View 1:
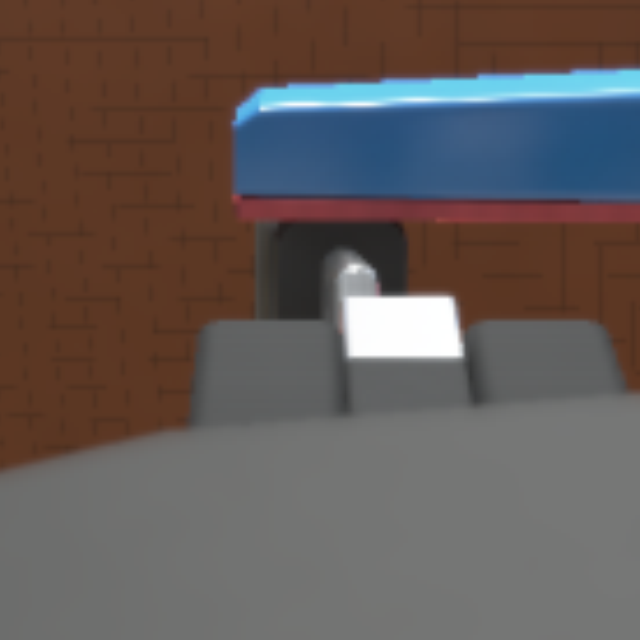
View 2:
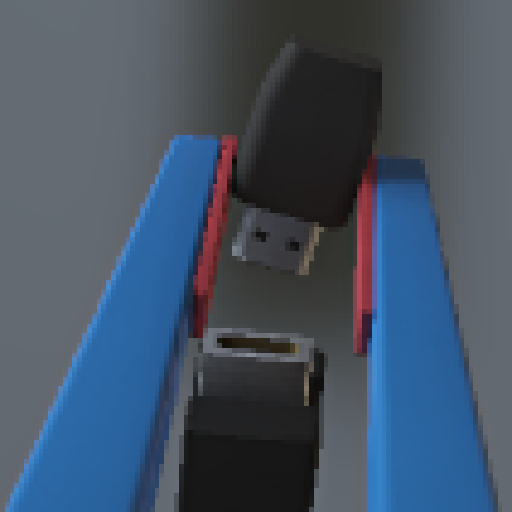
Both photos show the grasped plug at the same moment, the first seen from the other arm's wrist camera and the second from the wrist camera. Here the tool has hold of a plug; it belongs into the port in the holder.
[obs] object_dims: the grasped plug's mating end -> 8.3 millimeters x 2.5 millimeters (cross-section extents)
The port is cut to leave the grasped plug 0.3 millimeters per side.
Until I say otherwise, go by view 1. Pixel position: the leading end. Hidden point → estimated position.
[358, 338]

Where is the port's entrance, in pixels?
[397, 400]

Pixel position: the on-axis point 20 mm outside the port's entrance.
[383, 266]

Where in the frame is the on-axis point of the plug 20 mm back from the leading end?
[315, 280]

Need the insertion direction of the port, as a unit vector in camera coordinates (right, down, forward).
[0.00, 0.30, -0.95]

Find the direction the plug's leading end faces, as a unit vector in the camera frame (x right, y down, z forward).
[0.12, 0.10, -0.99]

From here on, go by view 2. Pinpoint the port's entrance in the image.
[257, 345]

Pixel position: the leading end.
[268, 264]

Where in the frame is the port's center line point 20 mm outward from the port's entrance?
[274, 177]

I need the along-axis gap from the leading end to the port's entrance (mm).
9 mm

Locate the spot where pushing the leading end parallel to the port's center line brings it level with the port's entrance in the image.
[260, 337]

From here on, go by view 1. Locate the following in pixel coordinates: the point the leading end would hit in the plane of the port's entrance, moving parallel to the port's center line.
[363, 403]

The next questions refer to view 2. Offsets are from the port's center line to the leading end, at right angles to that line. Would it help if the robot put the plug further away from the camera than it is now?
No

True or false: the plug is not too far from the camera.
False

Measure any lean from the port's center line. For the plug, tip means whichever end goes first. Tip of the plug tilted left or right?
Left

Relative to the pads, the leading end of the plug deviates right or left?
left

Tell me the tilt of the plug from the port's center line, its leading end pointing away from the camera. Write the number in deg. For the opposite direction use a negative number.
-7

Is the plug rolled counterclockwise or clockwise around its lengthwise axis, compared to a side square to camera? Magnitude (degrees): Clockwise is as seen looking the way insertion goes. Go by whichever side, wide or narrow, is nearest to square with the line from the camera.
Hard to tell from this view: somewhere between 14° clockwise and 16° counterclockwise. I'd look again from closer, or from another side.

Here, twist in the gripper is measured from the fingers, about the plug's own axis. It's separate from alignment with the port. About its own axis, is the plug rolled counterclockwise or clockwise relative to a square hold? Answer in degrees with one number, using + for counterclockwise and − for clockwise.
+1
